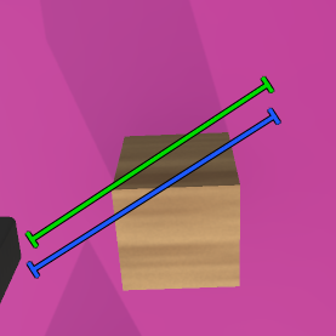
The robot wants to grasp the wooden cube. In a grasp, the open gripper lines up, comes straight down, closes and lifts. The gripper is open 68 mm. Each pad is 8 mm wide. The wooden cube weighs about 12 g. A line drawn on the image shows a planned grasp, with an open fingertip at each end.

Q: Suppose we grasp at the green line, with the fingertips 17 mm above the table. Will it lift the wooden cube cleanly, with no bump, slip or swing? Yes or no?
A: No
